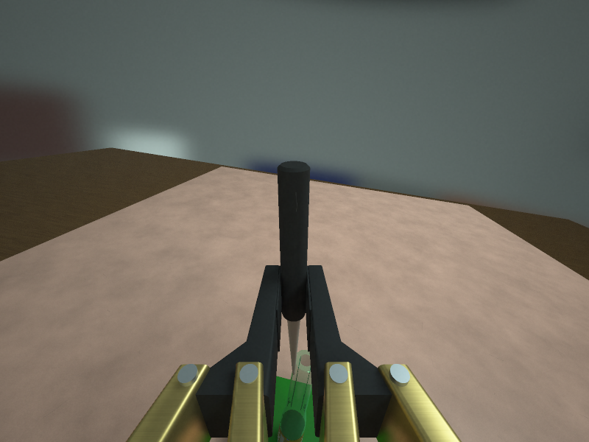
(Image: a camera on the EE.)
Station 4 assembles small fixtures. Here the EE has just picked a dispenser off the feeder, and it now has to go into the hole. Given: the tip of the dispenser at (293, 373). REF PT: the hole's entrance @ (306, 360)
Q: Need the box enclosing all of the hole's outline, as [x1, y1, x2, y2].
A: [299, 354, 312, 366]
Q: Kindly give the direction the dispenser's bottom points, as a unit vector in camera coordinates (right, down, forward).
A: [0.00, 0.89, 0.46]
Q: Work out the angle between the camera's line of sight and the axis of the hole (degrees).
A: 37 degrees
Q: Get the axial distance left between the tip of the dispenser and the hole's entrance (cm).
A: 0.97 cm
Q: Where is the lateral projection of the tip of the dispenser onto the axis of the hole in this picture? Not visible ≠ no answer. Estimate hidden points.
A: (308, 349)
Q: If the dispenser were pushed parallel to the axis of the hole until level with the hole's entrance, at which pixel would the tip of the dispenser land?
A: (291, 384)
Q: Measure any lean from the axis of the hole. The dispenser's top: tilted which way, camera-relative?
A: Toward the camera.
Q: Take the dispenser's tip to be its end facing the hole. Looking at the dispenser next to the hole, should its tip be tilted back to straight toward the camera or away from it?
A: Its tip should be tilted back toward the camera.
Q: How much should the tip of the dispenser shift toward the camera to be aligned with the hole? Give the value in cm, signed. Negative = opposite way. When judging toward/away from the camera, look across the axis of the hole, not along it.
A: -1.70
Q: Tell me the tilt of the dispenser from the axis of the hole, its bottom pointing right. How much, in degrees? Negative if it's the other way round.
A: 6
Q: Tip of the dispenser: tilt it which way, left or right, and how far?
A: 6° to the left
